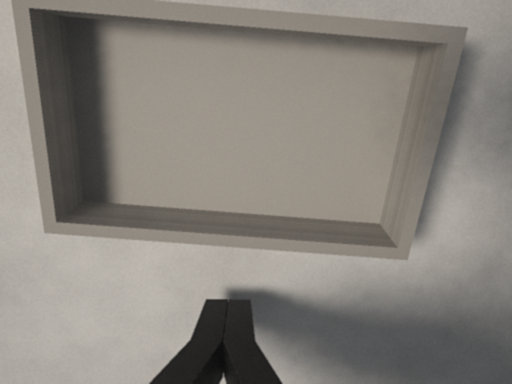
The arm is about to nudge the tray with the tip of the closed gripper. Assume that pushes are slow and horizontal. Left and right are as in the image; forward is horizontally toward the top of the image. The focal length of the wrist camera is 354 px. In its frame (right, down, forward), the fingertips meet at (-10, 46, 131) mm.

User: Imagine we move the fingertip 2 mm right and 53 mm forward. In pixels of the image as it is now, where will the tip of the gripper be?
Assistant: (229, 179)

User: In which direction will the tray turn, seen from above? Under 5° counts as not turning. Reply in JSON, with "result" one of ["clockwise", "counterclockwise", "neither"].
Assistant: {"result": "neither"}

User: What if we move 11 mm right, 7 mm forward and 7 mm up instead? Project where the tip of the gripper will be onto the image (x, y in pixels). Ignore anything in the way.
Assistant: (258, 312)

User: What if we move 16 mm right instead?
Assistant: (271, 317)

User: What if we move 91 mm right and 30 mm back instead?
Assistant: (461, 379)
